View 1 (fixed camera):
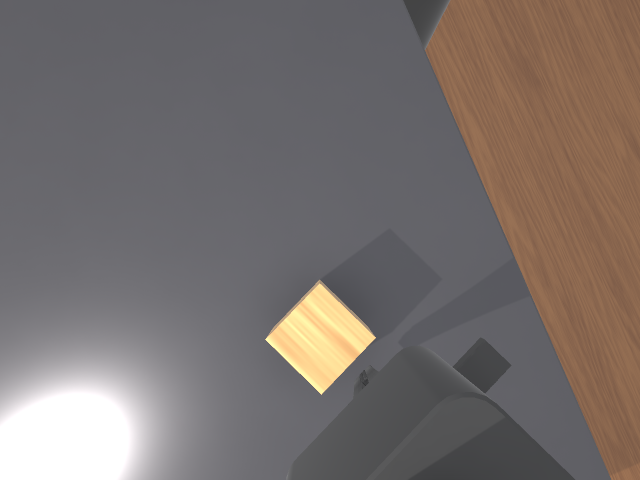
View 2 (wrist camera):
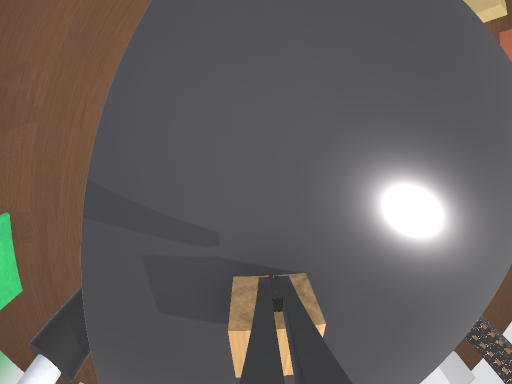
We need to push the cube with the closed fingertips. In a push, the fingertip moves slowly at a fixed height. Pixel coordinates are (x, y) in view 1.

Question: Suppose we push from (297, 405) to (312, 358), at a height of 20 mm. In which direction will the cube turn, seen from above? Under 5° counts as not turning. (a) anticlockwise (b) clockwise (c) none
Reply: c
